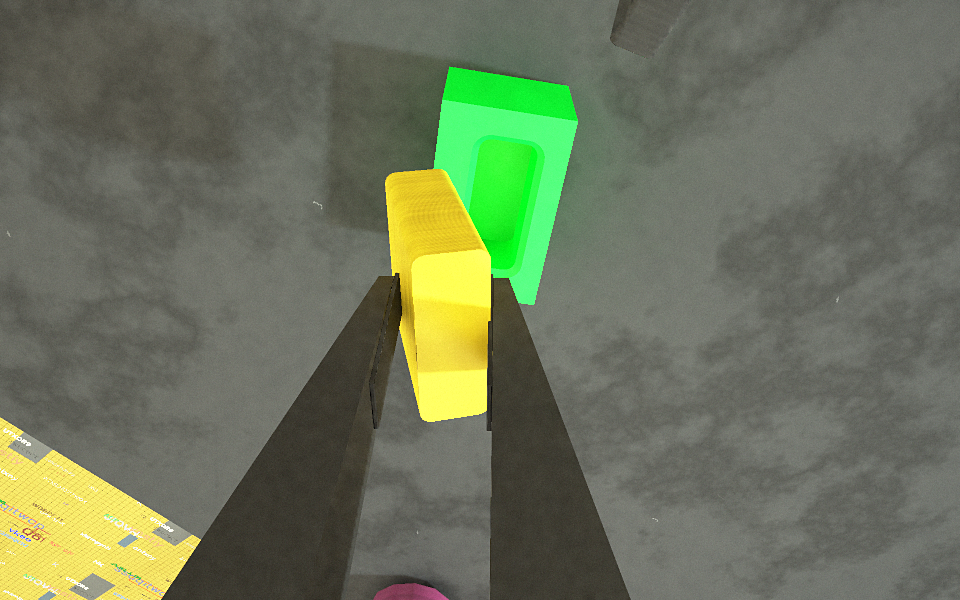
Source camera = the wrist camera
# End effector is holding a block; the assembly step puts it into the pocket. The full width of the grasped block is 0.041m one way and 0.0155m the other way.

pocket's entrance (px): [497, 211]
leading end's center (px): [420, 246]
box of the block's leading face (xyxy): [384, 167, 452, 317]
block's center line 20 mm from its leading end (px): [434, 286]
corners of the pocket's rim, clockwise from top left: [480, 139], [540, 149], [513, 274], [460, 266]
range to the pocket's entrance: 21.2 cm
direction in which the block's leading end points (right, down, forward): [-0.23, -0.52, 0.83]
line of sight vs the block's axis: 28°
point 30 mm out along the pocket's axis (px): [497, 262]
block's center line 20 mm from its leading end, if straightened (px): [412, 289]
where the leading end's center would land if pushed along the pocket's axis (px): [431, 187]
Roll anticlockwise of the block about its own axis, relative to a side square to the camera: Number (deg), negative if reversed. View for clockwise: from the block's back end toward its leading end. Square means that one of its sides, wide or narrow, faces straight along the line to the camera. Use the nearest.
-14
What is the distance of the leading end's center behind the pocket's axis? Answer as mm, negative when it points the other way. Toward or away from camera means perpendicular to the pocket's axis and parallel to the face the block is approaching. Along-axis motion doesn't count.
-6
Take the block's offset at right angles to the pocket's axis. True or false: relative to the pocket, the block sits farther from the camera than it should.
False
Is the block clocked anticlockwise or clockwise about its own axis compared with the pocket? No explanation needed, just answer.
anticlockwise
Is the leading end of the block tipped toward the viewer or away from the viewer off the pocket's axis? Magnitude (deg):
away, 3°
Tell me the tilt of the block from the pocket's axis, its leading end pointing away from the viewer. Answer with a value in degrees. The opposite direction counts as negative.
3
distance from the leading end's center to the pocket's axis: 21 mm
